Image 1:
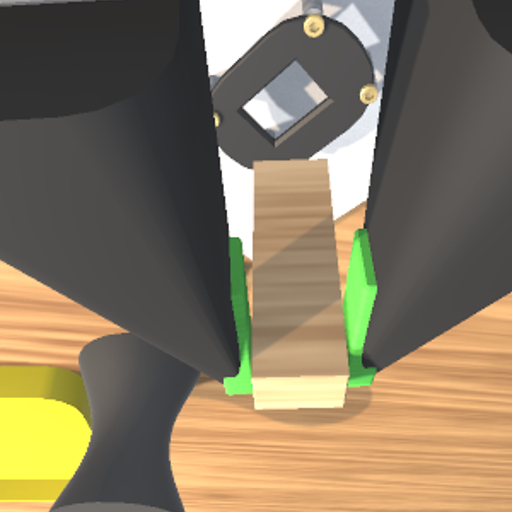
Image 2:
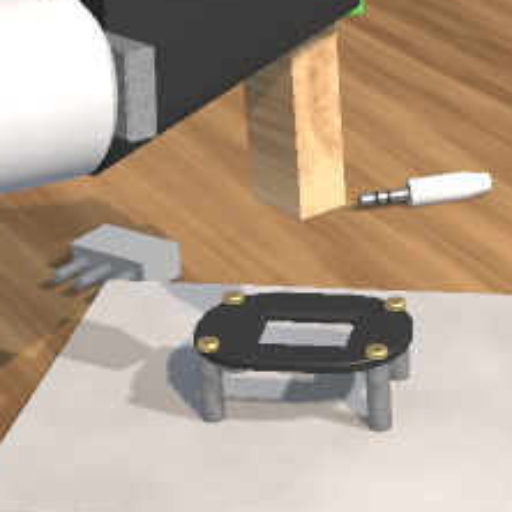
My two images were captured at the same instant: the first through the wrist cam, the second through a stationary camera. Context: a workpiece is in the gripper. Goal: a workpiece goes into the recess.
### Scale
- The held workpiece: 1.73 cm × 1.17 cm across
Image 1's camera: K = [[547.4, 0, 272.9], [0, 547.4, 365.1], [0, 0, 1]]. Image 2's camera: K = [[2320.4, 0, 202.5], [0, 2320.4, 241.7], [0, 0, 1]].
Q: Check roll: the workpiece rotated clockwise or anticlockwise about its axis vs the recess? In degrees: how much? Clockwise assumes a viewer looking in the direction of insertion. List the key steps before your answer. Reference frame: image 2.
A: Across its tip, its midline runs from (276, 210) to (320, 194)
Matched to the recess, that would run from (292, 213) to (303, 191)
So it's rolled about 41° clockwise
=> 41° clockwise
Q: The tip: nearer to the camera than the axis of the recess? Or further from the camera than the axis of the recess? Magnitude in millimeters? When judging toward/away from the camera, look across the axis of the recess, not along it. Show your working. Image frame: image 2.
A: Image 2: tip at (298, 202), recess at (305, 328)
Image 1: tip at (290, 179), recess at (284, 105)
Let g be the gap along the axis, d the offset away from image 2's camera, and s the offset to the right in image 2
s ≈ 0.2 mm
In image 2 it looks 26.6 mm out along the axis: 0.9 g + 0.44 d = 26.6
In image 1 it looks 0.7 mm across the axis (right is positive): 0.79 d - 0.61 s = 0.7
Solving: g = 29.0 mm, d = 1.0 mm
=> 1.0 mm further
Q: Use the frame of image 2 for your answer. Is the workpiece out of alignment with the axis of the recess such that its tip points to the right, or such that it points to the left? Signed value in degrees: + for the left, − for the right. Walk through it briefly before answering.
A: Tip at (298, 202)
30 mm back along its center line: (289, 67)
If it were straight, that would be at (289, 67)
The difference has a component of 0.0 px to the left
At about 4.87 px/mm, that's 0.0 / 4.87 = 0.0 mm
Its back end leans asin(0.0 / 30) = 0° that way
=> 0
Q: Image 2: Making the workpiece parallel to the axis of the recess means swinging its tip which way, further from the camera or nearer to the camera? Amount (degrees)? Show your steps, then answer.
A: If it were straight, the workpiece would be seen about 67° from end-on
It's seen about 67° from end-on
Its back end leans 67 - 67 = 0°
=> 0°
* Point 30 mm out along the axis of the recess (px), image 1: (287, 179)
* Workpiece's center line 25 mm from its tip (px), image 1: (293, 255)
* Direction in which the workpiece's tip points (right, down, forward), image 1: [-0.01, -0.85, 0.53]
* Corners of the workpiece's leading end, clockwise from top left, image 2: (251, 198), (295, 183), (345, 205), (301, 221)
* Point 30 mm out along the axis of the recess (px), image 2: (297, 200)
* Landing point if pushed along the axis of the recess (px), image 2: (306, 325)
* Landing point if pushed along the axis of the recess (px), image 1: (287, 108)
